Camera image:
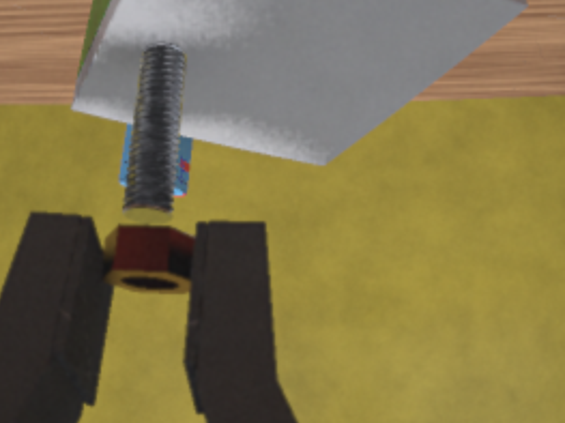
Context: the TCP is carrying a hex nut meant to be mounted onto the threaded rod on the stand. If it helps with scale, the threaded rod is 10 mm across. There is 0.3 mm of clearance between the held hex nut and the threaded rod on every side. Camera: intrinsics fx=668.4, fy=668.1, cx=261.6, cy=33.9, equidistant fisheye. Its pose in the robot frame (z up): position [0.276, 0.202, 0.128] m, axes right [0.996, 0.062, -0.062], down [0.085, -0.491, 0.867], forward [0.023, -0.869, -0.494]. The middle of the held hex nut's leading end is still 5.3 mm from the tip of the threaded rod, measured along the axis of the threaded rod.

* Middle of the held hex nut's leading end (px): (153, 238)
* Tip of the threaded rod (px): (147, 216)
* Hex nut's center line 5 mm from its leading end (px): (151, 264)
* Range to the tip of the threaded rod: 12.8 cm
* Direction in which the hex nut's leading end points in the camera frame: [0.02, -0.82, 0.57]
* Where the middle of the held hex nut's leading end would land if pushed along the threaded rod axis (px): (156, 211)
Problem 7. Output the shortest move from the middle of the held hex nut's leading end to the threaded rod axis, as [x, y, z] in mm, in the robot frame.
[-2.0, -3.5, 0.4]
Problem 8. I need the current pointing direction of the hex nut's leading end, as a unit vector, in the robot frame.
[-0.03, -0.10, -0.99]
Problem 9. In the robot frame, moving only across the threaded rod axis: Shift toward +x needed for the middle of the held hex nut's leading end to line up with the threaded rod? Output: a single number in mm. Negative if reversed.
-2.0
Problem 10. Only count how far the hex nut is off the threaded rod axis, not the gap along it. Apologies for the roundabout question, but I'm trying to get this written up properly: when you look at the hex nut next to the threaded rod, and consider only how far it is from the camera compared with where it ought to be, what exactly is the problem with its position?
It's too close to the camera
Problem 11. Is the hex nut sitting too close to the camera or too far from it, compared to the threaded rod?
Too close
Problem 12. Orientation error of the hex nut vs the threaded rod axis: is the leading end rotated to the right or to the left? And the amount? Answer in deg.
0.3 degrees right
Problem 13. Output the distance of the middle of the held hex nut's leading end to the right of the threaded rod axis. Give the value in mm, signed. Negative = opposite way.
+1.6
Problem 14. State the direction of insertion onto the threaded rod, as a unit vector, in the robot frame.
[-0.04, -0.10, -0.99]
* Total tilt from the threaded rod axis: 0.4 degrees
